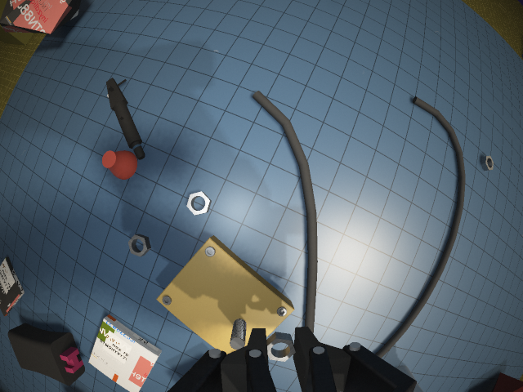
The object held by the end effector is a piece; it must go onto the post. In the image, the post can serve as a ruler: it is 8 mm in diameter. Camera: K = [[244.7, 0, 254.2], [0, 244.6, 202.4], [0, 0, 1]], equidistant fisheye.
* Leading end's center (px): (279, 343)
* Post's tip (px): (237, 344)
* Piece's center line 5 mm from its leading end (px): (280, 348)
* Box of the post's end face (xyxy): [229, 337, 245, 350]
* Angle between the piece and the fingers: 3°
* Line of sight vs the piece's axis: 32°
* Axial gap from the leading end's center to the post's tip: 2.2 mm
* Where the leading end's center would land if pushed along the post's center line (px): (279, 341)
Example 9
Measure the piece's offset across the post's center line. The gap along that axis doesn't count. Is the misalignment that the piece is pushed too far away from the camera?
No
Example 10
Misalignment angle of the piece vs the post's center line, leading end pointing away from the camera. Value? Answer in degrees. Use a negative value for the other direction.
-1
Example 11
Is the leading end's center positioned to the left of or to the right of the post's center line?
Right
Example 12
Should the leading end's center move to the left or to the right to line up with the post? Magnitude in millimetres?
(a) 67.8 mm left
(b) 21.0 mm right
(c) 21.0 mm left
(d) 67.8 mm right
c
